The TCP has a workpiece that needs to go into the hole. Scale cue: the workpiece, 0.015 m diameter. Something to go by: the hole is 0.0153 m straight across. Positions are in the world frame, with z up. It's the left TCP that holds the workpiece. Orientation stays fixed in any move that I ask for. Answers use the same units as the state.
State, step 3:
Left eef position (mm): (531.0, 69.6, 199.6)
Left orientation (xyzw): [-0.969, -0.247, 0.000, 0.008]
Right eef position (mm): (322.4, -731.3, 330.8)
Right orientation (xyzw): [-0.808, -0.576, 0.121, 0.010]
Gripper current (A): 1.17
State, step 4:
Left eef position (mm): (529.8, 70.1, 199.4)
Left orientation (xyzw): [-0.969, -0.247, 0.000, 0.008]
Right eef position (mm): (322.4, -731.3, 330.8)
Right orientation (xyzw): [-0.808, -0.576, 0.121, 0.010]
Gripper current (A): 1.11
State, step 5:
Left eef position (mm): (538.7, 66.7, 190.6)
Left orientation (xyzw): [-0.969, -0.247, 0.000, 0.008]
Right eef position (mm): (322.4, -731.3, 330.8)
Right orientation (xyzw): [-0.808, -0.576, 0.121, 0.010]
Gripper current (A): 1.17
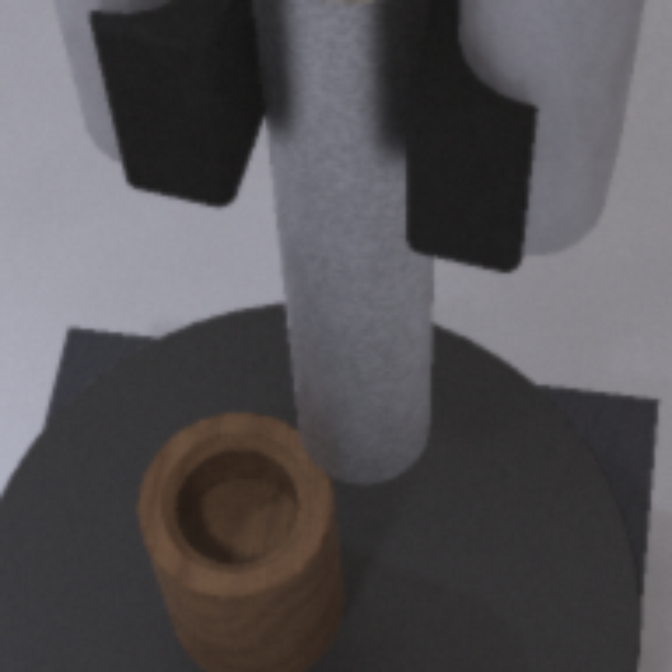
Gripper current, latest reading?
1.17 A

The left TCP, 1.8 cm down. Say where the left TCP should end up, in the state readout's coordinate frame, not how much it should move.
(538.7, 66.7, 172.6)
